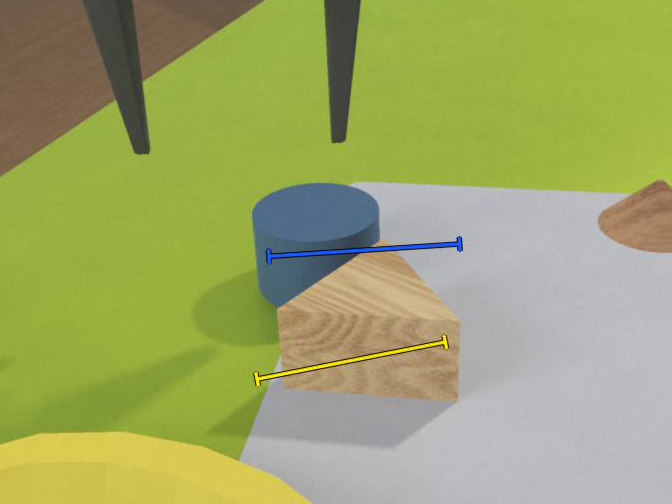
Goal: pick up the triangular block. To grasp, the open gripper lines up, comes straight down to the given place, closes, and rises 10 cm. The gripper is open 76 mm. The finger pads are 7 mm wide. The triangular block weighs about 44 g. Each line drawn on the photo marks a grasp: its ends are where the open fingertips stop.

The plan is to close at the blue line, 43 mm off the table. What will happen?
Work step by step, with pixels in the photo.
Open fingertips: (269, 256) and (459, 244)
Way in: clear.
Between the pads: nothing. They close 6 mm short of it.
Answer: The fingers miss it, and close on air.
